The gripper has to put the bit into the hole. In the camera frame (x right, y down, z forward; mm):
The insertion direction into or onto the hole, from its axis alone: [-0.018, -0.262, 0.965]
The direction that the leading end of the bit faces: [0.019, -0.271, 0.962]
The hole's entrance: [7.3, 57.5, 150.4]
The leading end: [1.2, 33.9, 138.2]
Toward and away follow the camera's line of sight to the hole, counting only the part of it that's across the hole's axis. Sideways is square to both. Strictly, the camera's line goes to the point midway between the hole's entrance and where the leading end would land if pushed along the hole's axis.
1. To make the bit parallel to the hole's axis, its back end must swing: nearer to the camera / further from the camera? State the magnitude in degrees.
0 degrees
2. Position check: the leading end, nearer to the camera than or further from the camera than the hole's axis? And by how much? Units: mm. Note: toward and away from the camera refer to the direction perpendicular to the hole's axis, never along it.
26 mm nearer
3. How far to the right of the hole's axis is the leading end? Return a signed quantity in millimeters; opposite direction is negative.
-4
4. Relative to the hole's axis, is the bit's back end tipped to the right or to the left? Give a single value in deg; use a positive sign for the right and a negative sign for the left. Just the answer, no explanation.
-2
